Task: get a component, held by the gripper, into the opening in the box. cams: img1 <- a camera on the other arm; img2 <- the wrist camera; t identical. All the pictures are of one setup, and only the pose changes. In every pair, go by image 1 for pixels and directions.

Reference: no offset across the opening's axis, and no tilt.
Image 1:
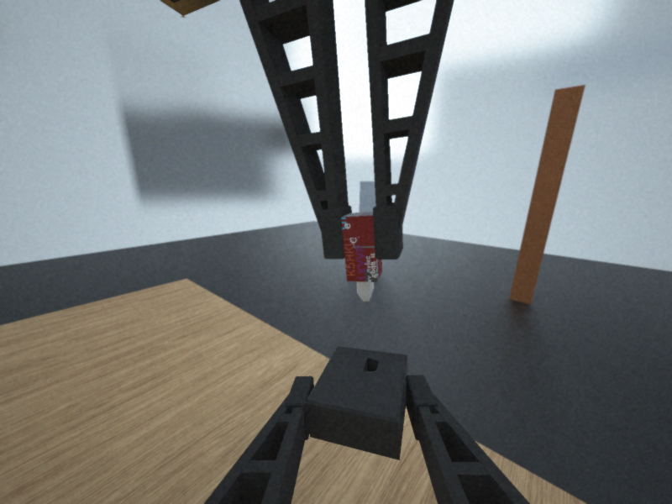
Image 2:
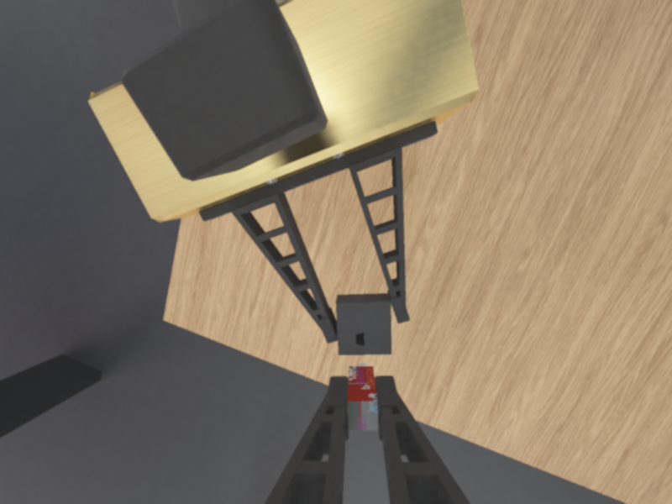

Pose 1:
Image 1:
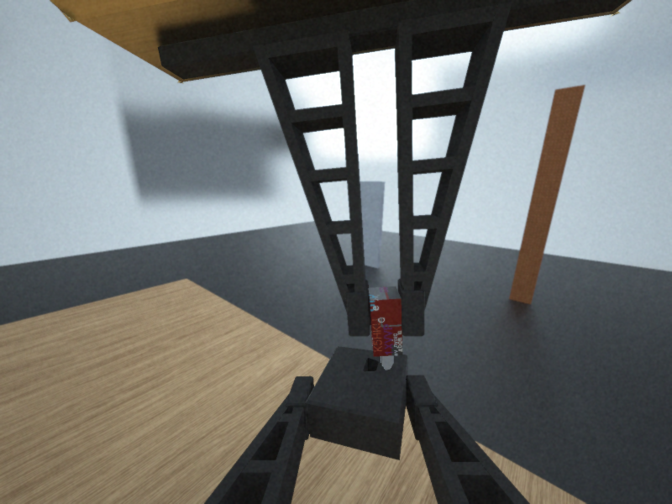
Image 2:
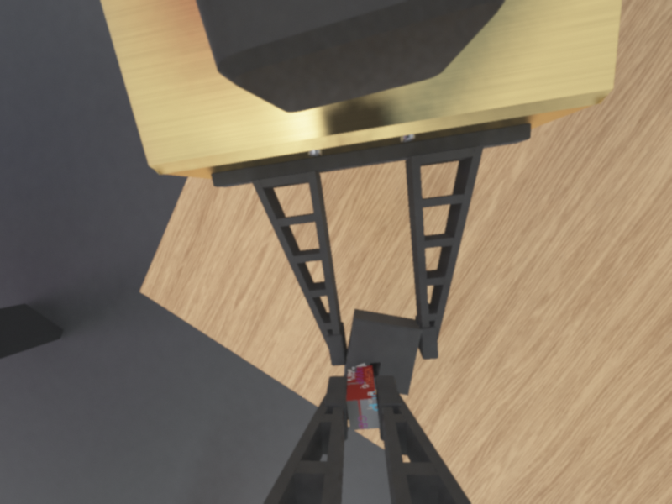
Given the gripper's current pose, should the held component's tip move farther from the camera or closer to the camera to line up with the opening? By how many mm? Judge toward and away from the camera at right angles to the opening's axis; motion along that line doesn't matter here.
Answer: farther, 1.3 mm
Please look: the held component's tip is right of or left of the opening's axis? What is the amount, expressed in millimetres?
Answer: right, 6.2 mm
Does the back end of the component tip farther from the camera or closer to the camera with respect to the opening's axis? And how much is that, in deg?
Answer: 0.0°
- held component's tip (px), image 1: [387, 366]
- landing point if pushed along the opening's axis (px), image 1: [387, 367]
